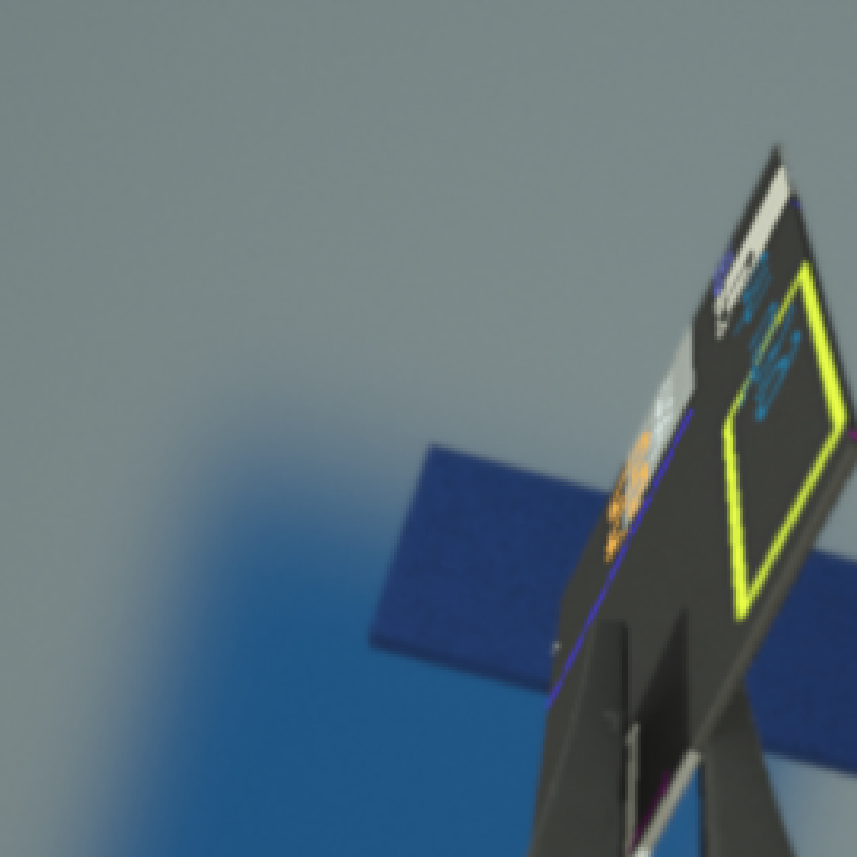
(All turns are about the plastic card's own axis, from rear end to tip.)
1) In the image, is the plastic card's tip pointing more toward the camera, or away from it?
Away
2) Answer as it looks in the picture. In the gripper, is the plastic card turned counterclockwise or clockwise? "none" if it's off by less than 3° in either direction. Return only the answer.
Clockwise
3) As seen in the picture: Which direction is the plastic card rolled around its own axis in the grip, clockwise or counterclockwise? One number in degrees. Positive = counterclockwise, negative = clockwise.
-24
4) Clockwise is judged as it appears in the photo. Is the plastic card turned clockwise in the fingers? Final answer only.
Yes
